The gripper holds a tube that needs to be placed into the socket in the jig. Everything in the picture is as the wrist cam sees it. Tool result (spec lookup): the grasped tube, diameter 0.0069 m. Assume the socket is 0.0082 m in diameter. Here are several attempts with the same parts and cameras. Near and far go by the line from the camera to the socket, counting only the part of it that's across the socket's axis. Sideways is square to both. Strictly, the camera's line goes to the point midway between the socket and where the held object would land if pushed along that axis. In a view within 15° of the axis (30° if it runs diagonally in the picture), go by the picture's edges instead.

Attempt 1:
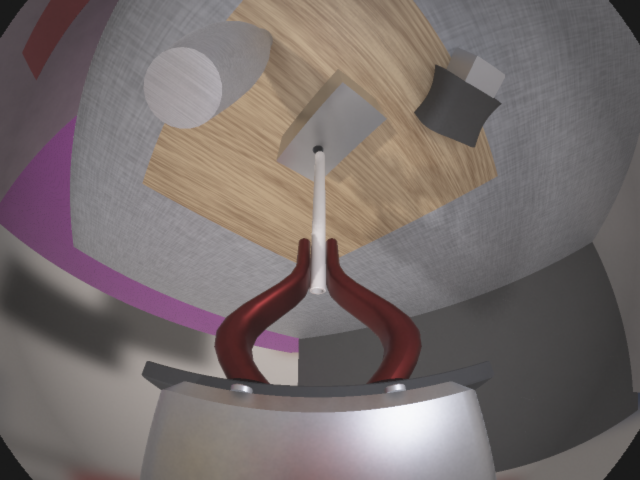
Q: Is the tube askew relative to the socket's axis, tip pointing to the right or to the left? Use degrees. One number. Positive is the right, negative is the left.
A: 1

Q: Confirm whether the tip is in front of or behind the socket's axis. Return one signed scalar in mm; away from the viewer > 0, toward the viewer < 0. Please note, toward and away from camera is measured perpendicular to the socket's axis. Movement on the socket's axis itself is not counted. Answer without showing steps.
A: 0.7

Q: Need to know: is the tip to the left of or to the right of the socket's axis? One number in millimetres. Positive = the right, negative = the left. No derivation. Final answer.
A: 1.4
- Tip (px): (320, 155)
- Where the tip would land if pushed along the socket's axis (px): (319, 150)

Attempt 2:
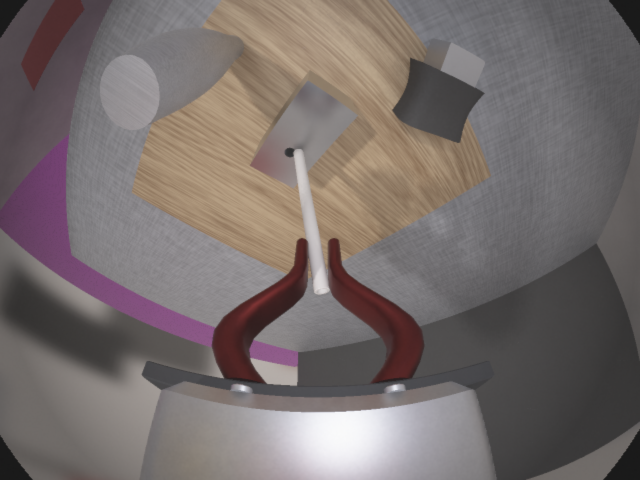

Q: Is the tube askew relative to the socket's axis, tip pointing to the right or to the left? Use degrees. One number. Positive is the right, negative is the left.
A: -9

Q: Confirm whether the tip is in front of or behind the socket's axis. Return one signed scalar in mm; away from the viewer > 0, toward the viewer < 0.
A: -2.0

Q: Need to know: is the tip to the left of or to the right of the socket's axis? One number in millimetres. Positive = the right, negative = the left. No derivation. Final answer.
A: 6.0
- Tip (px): (298, 152)
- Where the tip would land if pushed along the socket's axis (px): (298, 151)

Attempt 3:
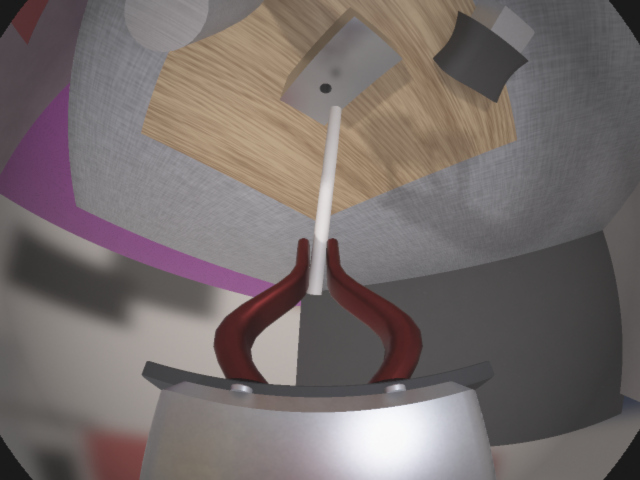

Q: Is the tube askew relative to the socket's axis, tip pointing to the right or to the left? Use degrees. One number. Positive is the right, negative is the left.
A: 4

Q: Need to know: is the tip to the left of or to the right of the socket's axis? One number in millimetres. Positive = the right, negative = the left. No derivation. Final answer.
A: 6.7
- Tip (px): (335, 109)
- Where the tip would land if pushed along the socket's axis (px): (335, 88)

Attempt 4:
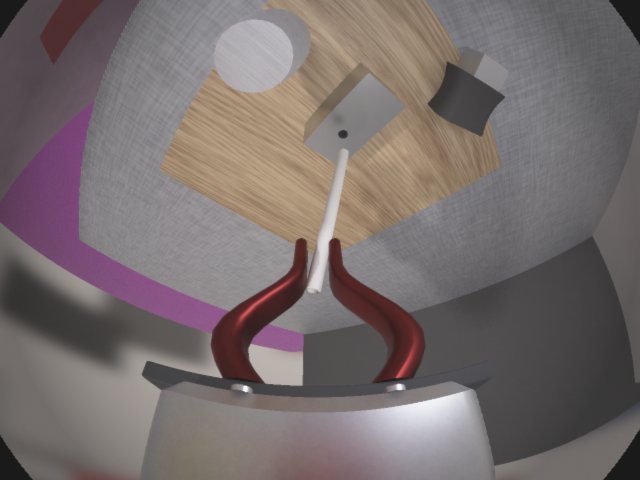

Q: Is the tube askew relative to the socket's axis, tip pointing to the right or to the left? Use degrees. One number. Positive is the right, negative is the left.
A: 11

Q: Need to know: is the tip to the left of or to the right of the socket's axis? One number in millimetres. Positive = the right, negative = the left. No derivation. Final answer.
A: -1.7
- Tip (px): (343, 152)
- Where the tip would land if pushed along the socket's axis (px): (341, 134)

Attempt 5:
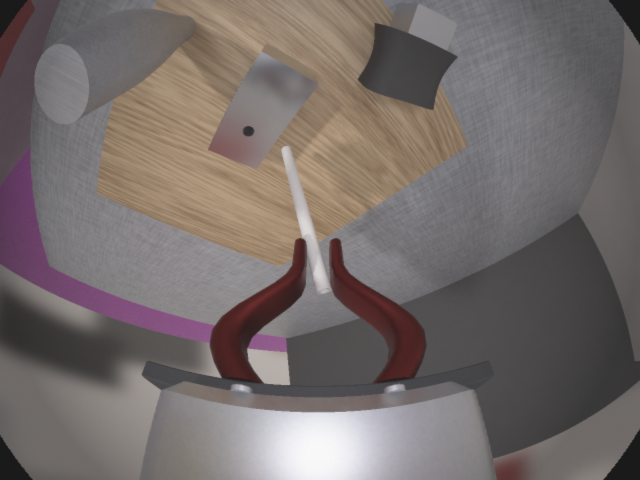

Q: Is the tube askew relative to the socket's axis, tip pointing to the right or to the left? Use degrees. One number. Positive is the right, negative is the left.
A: -7

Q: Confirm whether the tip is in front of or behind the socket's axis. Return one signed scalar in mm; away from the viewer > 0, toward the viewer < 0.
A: 11.9

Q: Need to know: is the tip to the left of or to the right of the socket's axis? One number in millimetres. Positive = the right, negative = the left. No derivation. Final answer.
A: 27.1
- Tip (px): (286, 150)
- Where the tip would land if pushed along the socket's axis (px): (286, 148)

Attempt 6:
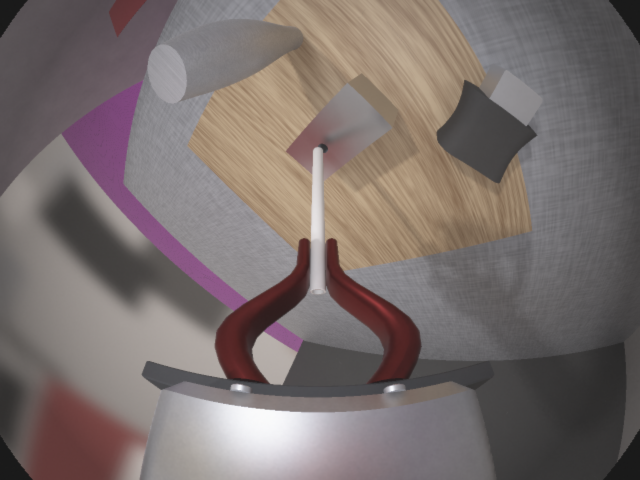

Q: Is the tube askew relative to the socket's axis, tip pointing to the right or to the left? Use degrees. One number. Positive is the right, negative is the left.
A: -20

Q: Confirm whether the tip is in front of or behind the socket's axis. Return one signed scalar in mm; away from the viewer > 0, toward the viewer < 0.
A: -2.0

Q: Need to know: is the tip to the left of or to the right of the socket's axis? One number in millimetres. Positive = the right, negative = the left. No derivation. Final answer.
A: -1.5
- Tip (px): (318, 151)
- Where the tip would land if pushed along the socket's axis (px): (322, 145)

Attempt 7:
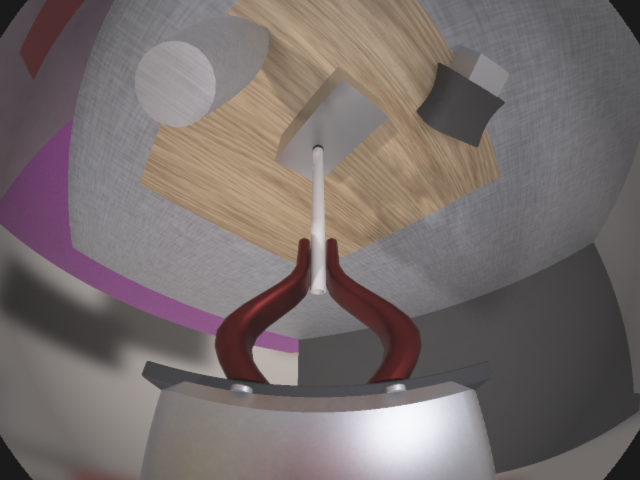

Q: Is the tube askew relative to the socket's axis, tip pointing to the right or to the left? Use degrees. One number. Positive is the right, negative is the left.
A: 0

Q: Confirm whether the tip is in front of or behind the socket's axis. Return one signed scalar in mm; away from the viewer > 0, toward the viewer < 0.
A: 0.0

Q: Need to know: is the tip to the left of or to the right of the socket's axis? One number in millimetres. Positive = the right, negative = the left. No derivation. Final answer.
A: 0.0
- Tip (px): (318, 151)
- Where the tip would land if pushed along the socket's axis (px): (318, 149)

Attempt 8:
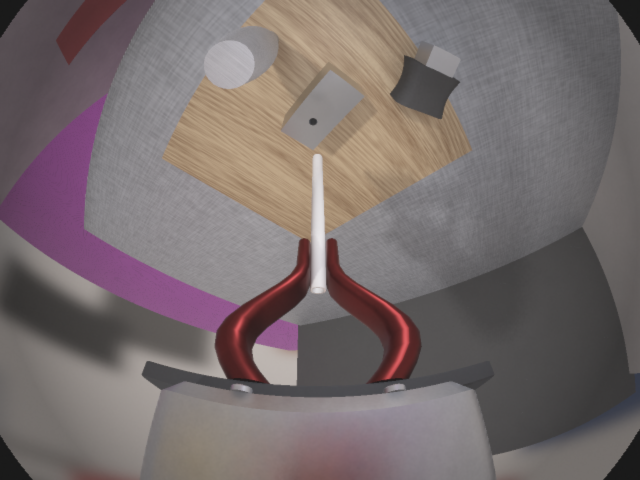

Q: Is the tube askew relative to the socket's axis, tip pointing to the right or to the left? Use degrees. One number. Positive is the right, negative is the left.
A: 0

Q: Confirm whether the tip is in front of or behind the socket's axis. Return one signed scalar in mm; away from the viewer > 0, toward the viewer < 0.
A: -3.4

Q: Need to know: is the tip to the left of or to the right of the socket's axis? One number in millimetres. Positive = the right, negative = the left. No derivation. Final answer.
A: 4.2
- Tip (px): (317, 157)
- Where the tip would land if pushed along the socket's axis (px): (317, 118)
